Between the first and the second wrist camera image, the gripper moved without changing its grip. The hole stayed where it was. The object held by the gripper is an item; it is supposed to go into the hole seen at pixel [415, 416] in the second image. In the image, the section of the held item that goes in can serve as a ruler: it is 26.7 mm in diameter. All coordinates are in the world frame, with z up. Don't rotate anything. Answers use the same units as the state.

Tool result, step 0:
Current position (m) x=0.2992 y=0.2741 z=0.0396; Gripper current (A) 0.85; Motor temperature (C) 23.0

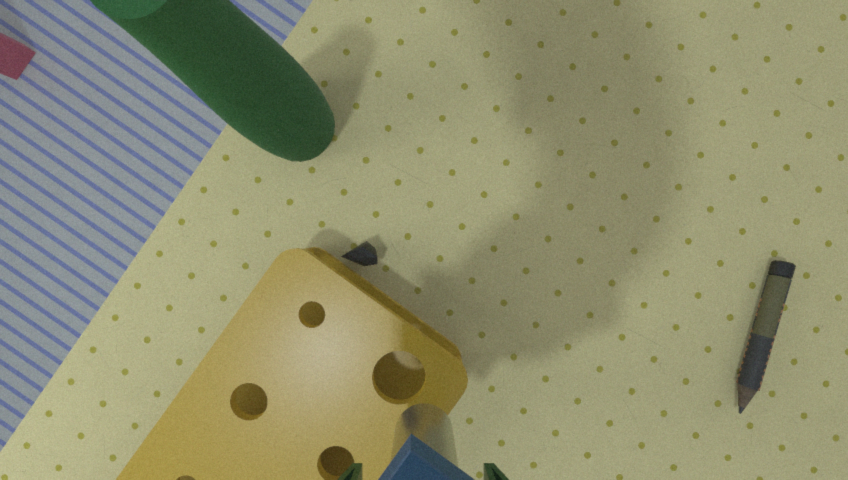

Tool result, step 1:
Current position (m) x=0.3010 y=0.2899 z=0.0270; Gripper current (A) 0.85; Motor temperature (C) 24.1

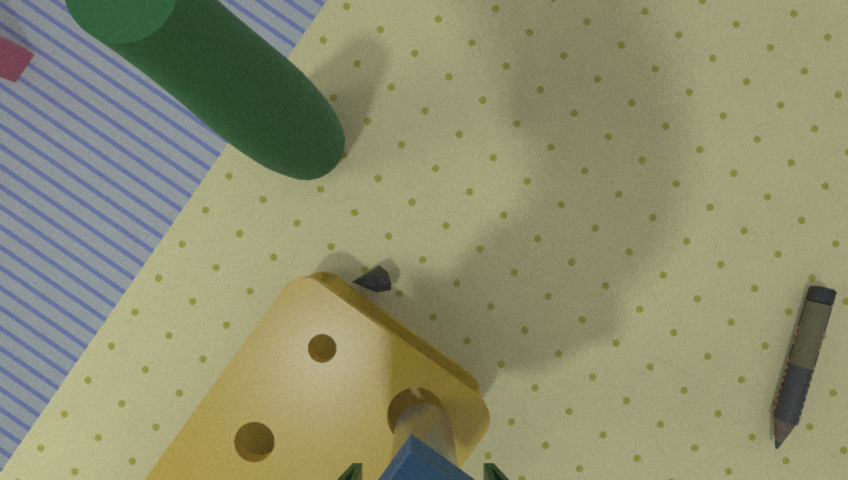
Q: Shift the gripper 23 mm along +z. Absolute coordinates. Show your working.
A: Now at x=0.3010 y=0.2899 z=0.0270
Move by x=0.0000 y=0.0000 z=0.0230
x: 0.3010 + 0.0000 = 0.3010
y: 0.2899 + 0.0000 = 0.2899
z: 0.0270 + 0.0230 = 0.0500
=> x=0.3010 y=0.2899 z=0.0500
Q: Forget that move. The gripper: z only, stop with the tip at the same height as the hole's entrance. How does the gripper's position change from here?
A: x=0.0000 y=0.0000 z=-0.0045
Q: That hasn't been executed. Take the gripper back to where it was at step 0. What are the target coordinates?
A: x=0.2992 y=0.2741 z=0.0396
